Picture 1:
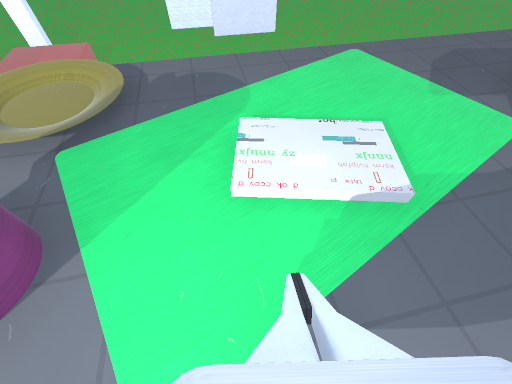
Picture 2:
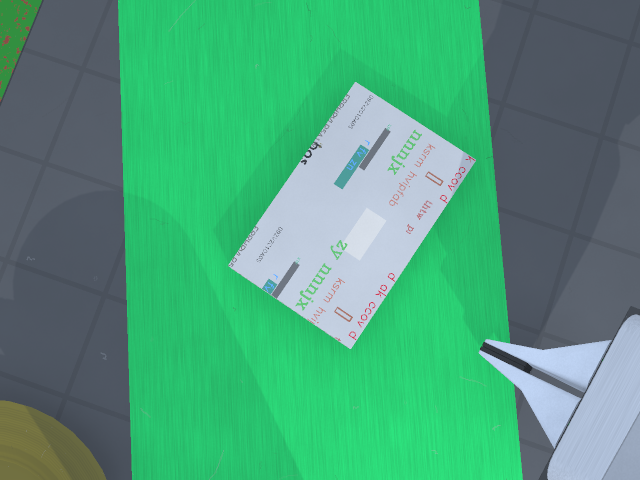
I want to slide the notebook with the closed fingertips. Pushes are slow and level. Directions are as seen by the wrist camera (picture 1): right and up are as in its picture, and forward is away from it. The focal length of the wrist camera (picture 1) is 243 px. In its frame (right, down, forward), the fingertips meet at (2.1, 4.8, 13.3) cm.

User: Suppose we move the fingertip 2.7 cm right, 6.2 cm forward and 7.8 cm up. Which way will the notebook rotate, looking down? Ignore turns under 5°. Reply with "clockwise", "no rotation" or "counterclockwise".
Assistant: no rotation
